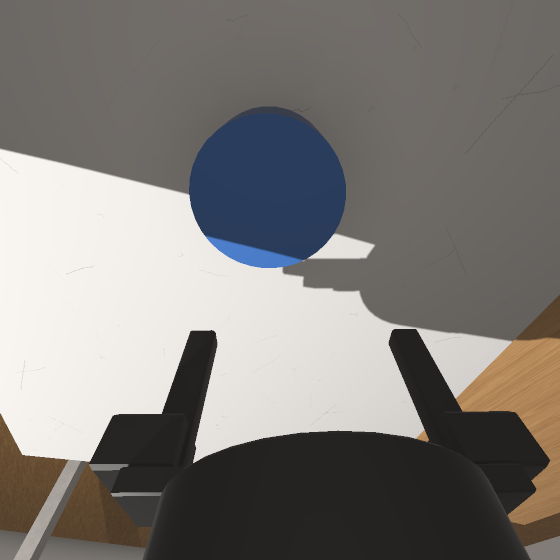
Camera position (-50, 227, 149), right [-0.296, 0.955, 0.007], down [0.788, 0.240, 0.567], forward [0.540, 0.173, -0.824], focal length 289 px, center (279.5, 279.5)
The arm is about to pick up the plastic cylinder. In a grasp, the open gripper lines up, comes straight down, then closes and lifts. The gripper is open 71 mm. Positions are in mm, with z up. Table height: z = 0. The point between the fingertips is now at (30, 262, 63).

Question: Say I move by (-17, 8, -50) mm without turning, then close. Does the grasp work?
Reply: No

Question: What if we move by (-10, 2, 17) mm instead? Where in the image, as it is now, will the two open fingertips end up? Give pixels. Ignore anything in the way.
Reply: (218, 351) and (422, 350)

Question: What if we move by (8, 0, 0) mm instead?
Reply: (213, 349) and (379, 348)

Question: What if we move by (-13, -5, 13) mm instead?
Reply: (204, 336) and (407, 334)

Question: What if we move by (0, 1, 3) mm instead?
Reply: (218, 342) and (393, 341)

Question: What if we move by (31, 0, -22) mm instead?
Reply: (213, 345) and (347, 345)

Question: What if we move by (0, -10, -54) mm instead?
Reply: (216, 262) and (343, 261)
